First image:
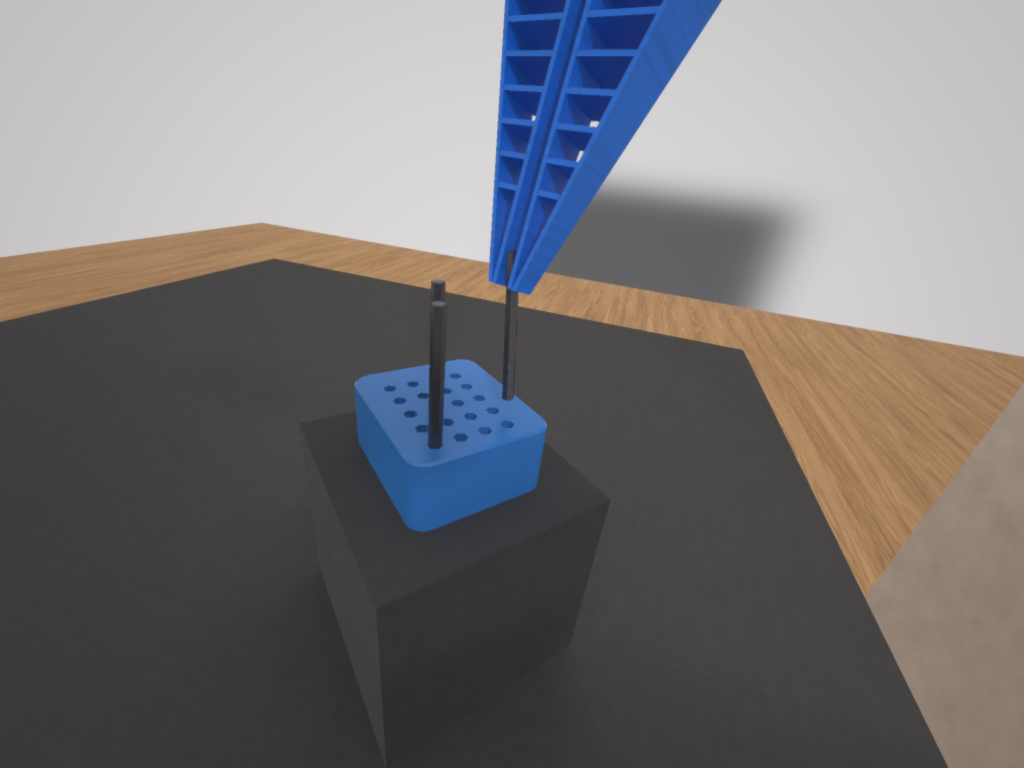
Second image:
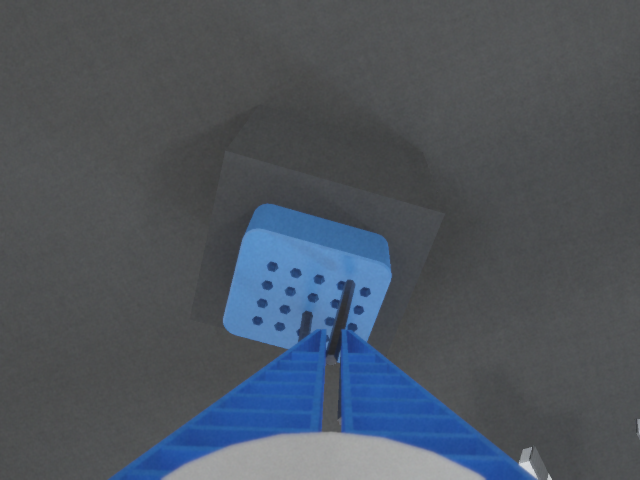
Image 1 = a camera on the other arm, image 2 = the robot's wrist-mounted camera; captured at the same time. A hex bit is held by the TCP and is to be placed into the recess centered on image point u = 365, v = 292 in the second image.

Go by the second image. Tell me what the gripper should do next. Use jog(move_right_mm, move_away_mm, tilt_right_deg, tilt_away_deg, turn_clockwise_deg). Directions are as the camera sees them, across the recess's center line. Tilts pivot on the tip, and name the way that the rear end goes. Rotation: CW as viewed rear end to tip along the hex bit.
jog(6.0, 6.8, 6, 2, 15)
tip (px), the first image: (507, 398)
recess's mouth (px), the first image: (507, 424)
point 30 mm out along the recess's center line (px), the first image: (517, 344)
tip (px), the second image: (350, 283)
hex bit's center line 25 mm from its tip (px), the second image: (341, 316)
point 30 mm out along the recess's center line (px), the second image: (366, 335)
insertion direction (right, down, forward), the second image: [0.06, -0.43, 0.90]
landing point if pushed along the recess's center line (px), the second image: (350, 277)
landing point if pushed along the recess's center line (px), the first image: (506, 410)
